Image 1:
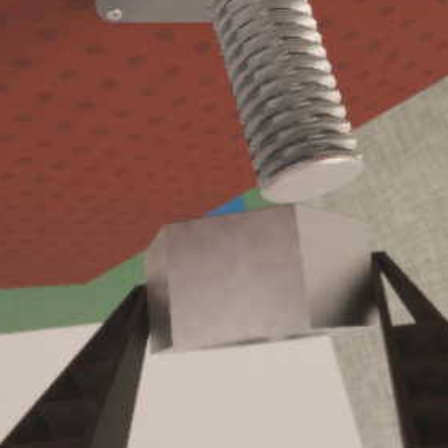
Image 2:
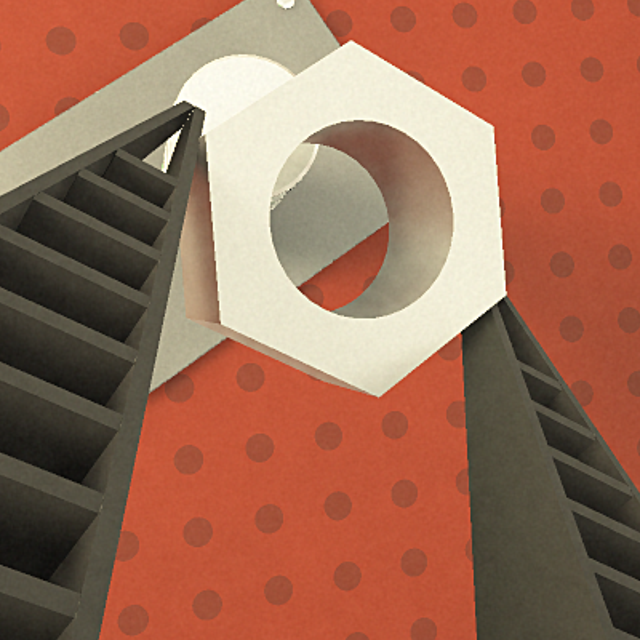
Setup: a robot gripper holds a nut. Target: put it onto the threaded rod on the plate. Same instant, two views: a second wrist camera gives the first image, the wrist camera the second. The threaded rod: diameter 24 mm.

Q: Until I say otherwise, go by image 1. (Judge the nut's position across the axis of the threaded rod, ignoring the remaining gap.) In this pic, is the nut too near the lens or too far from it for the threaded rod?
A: Too near
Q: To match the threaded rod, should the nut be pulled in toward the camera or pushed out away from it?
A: Pushed out
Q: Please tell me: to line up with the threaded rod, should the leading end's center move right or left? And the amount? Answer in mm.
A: 15.1 mm right
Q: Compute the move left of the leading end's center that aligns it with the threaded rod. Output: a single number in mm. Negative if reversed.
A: -15.1
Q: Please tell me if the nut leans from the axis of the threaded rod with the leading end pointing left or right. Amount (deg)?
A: 9° right
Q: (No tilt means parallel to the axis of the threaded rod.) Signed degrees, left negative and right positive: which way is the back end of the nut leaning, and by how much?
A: -9°
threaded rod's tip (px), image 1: (313, 183)
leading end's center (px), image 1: (252, 235)
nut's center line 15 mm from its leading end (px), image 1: (260, 311)
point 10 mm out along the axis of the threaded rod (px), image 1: (326, 226)
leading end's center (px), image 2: (311, 228)
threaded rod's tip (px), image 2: (248, 126)
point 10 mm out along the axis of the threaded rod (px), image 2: (256, 110)
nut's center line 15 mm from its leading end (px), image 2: (349, 222)
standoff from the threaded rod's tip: 10.2 mm
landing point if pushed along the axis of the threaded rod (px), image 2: (298, 236)
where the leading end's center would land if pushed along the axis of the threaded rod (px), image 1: (239, 187)
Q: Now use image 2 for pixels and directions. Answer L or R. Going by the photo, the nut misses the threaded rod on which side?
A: R
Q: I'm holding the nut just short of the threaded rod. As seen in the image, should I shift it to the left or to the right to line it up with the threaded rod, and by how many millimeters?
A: To the left, 8.0 mm
